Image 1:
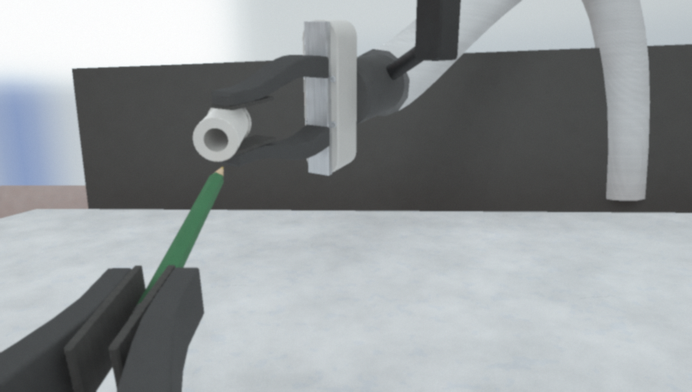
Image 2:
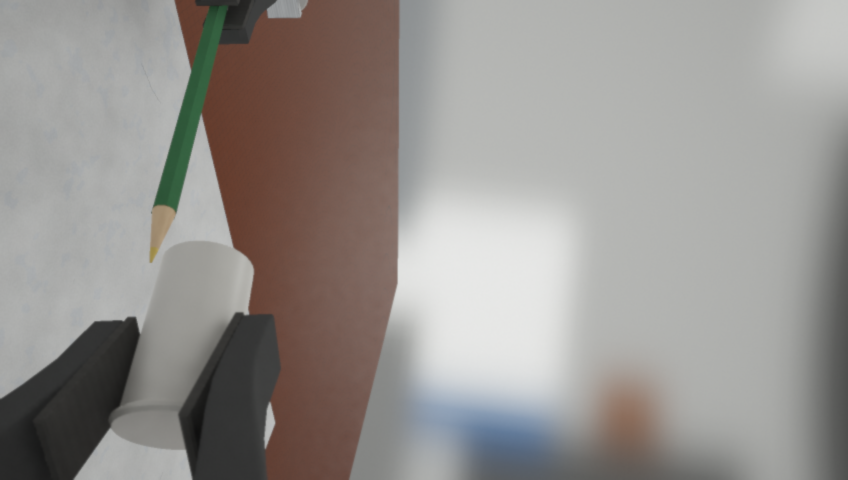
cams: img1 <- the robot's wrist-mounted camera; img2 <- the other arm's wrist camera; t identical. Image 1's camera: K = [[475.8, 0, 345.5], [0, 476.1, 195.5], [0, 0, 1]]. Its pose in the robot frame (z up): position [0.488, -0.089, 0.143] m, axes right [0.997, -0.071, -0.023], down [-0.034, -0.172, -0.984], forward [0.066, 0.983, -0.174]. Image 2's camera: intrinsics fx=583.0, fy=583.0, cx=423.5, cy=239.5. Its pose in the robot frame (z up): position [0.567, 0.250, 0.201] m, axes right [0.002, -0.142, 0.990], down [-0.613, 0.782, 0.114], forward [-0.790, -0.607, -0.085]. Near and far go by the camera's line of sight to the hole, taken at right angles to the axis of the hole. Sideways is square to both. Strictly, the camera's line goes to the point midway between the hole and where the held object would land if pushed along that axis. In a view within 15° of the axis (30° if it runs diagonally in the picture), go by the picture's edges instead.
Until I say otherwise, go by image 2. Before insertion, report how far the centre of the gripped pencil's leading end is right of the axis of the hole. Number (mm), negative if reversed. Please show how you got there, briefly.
Leading end at (150, 262), hole at (208, 266)
Gap along the axis ≈ 0.5 mm
Pushed straight in, it lands at (150, 263)
Its miss has a component of 57.4 px left
Scale that way ≈ 3.97 px/mm
Offset = 57.4 / 3.97 = 14.5 mm
Answer: -14.5
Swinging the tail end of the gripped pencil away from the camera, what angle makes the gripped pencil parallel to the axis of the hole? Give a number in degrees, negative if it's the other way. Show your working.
Leading end at (150, 262)
50 mm back along its center line: (184, 136)
If it were straight, that would be at (188, 136)
The difference has a component of 1.5 px away from the camera
At about 2.19 px/mm, that's 1.5 / 2.19 = 0.7 mm
Its tail end leans asin(0.7 / 50) = 1° that way, so its leading end points toward the camera
Answer: -1
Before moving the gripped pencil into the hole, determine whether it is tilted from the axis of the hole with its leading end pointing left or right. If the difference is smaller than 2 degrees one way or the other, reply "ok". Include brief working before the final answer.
Leading end at (150, 262)
50 mm back along its center line: (184, 136)
If it were straight, that would be at (188, 136)
The difference has a component of 4.0 px left
At about 3.39 px/mm, that's 4.0 / 3.39 = 1.2 mm
Its tail end leans asin(1.2 / 50) = 1° that way, so its leading end points right
Answer: ok
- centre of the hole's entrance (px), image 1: (215, 140)
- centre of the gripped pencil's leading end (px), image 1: (222, 167)
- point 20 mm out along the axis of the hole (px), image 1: (208, 150)
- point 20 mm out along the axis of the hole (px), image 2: (221, 210)
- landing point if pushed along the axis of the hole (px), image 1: (222, 167)
